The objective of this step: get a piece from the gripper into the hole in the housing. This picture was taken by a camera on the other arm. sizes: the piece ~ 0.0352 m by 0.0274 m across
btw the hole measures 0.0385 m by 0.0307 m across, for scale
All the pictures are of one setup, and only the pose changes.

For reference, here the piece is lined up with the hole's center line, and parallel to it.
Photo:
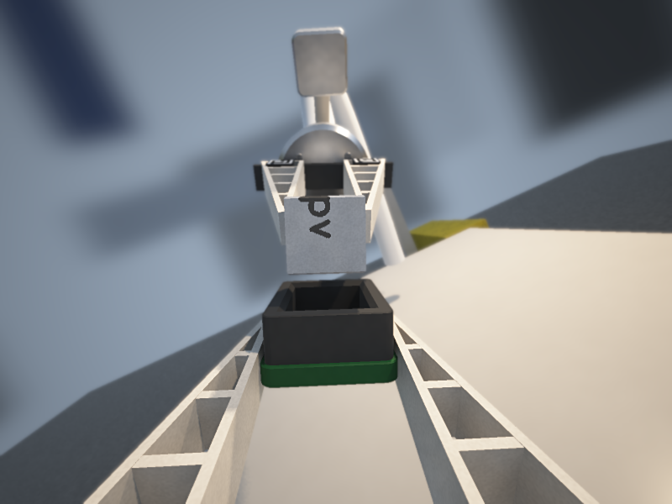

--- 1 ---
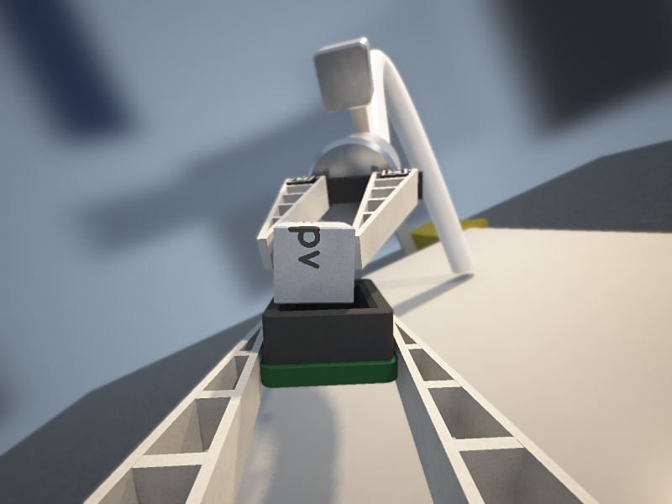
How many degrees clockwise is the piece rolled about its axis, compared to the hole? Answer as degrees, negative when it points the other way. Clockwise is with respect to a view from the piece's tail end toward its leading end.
-2
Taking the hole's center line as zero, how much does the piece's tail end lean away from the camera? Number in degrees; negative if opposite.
-1
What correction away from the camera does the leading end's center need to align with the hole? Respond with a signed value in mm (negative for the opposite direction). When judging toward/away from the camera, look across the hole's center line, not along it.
+1.0
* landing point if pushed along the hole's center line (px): (314, 294)

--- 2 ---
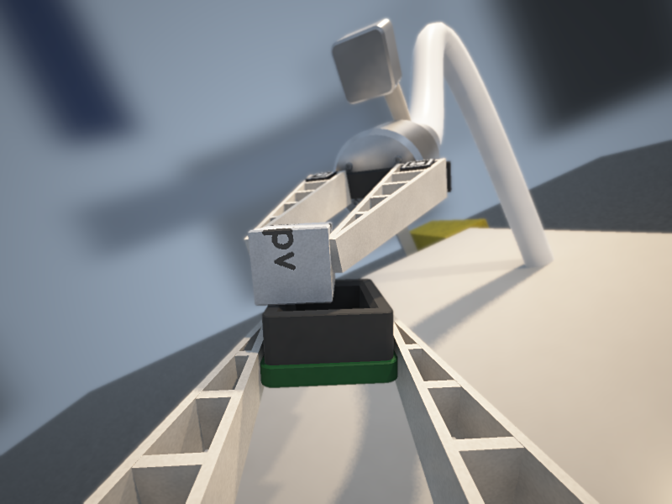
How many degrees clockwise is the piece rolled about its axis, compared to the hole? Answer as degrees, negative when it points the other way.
+4
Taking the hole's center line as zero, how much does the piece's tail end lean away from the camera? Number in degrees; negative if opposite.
-1
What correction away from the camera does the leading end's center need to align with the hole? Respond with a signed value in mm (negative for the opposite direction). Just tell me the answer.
-0.9
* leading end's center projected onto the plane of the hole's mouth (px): (301, 293)

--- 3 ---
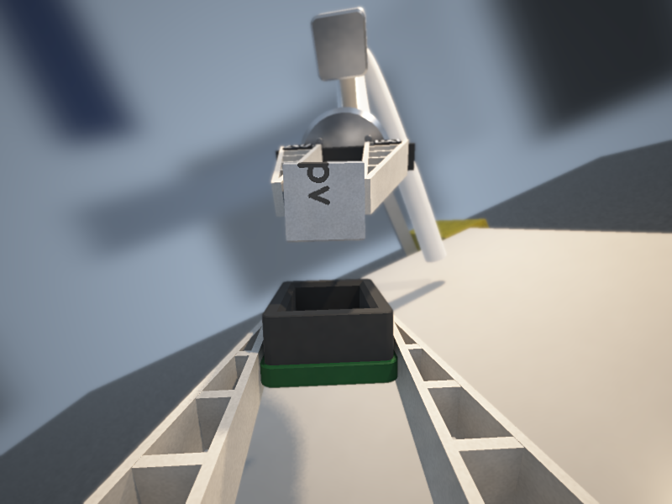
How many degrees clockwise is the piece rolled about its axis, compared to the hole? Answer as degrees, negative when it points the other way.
0
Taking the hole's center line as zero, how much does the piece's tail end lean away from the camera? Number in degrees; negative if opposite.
0
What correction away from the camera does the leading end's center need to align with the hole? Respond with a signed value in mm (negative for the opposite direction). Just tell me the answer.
-1.2
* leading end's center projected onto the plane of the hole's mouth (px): (327, 292)

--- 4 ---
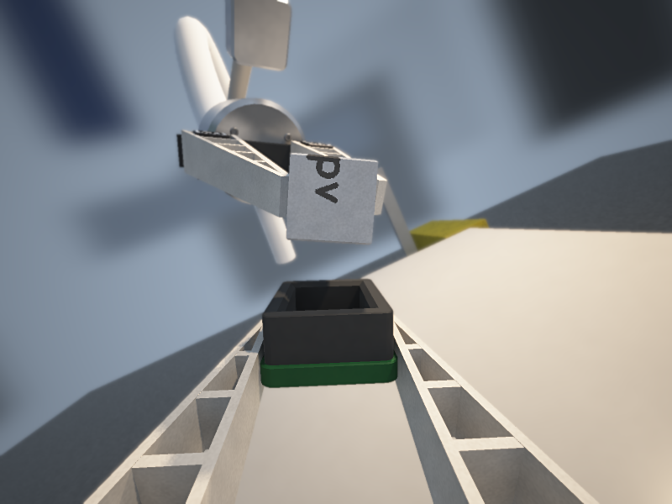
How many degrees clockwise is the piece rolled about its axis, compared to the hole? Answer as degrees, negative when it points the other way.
-3
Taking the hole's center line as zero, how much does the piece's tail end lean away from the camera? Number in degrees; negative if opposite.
+2
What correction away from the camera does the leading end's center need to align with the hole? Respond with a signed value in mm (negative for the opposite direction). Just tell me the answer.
+7.3
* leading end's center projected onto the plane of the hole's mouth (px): (327, 298)

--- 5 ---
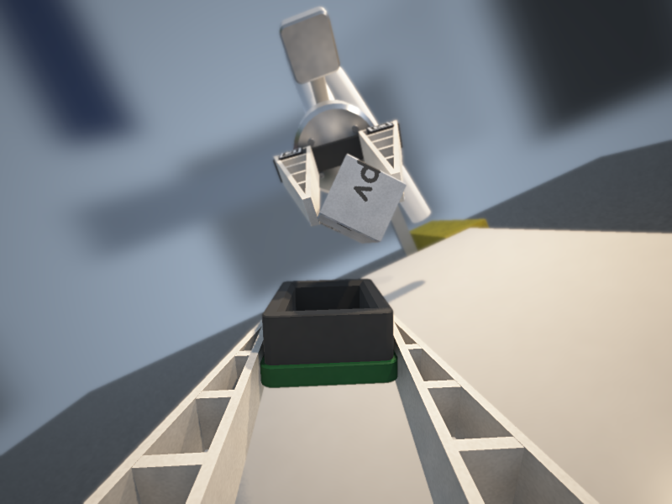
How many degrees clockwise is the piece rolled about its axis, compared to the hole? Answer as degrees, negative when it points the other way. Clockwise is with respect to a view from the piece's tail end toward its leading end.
-3
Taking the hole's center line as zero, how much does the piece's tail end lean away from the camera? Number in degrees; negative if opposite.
+9
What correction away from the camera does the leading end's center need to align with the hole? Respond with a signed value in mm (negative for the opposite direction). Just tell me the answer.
-17.5
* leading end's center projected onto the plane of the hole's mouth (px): (344, 282)

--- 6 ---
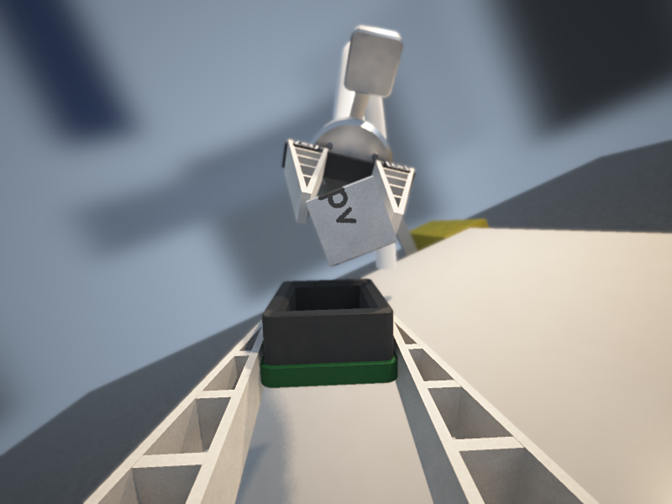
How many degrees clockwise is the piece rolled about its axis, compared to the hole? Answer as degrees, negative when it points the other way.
0
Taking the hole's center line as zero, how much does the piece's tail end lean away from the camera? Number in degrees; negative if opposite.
+2
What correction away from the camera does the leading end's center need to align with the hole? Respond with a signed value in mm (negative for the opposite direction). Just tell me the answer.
-10.7
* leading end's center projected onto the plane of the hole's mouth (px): (360, 286)

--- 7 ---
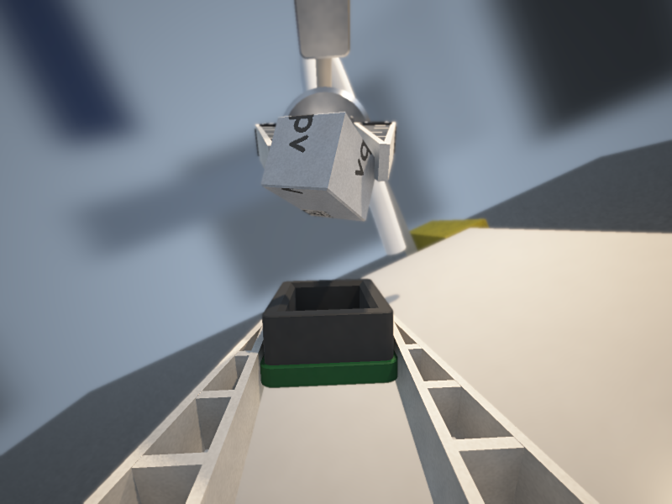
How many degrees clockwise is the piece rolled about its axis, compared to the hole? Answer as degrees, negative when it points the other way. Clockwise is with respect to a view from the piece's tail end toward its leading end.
+29
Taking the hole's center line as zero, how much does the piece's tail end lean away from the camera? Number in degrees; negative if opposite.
+13
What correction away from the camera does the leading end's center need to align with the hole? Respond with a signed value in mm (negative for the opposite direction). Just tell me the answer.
+3.2
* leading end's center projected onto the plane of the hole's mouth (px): (320, 295)
